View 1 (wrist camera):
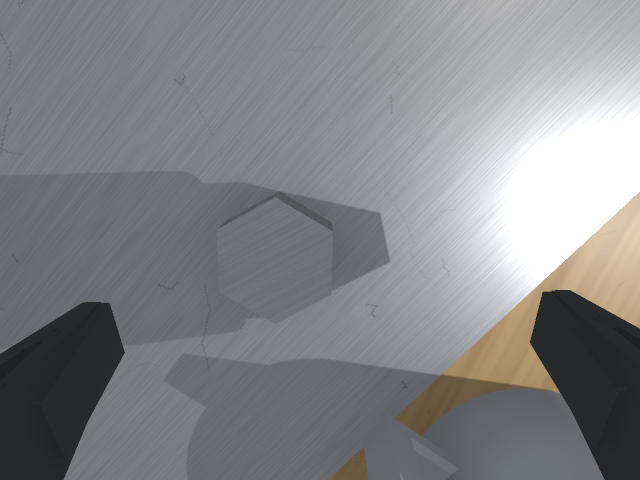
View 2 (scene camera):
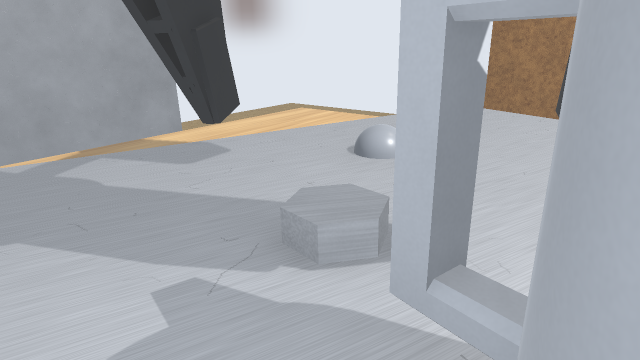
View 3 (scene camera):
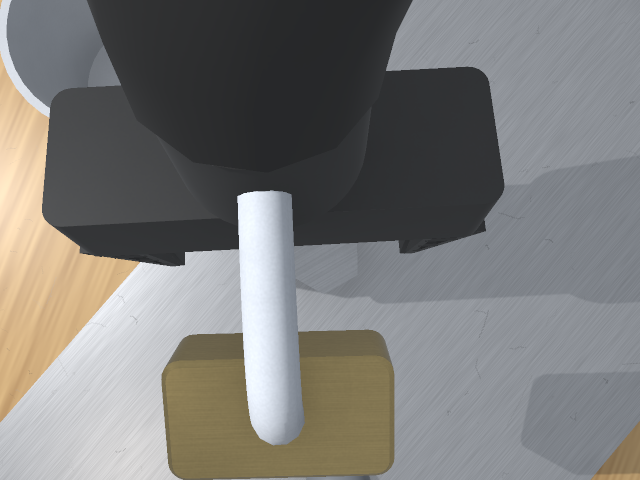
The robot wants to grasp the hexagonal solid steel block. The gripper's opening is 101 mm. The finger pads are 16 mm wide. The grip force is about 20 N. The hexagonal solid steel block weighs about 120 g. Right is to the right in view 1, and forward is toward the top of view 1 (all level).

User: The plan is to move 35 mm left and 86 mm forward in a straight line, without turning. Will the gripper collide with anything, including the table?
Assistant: No
